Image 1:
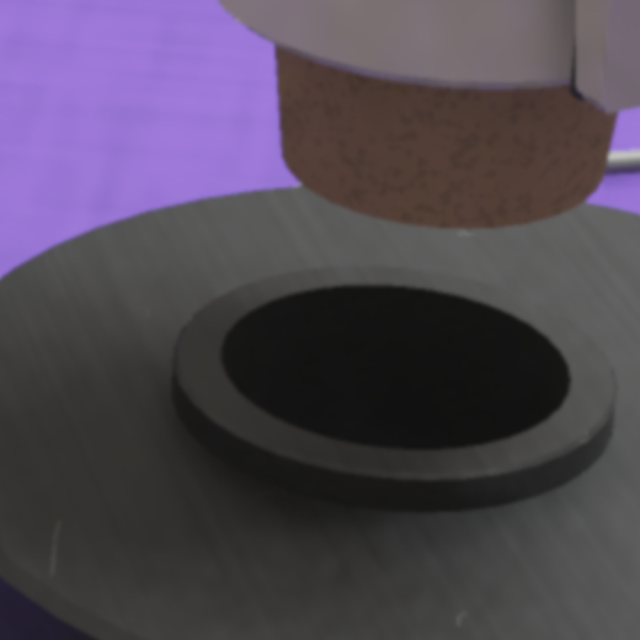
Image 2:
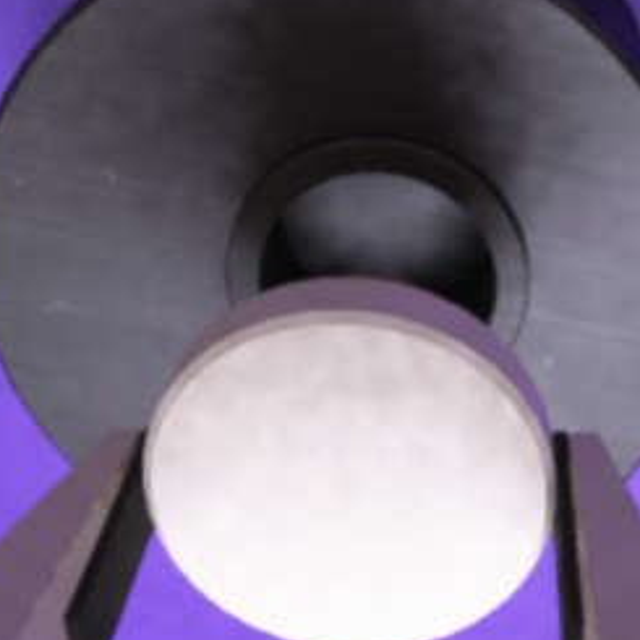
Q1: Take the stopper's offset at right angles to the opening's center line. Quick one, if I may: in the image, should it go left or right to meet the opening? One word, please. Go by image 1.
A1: left
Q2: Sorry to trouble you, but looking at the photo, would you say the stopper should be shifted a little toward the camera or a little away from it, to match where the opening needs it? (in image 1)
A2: toward
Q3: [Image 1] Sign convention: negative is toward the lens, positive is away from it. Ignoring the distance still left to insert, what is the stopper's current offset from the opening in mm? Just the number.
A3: 1.6
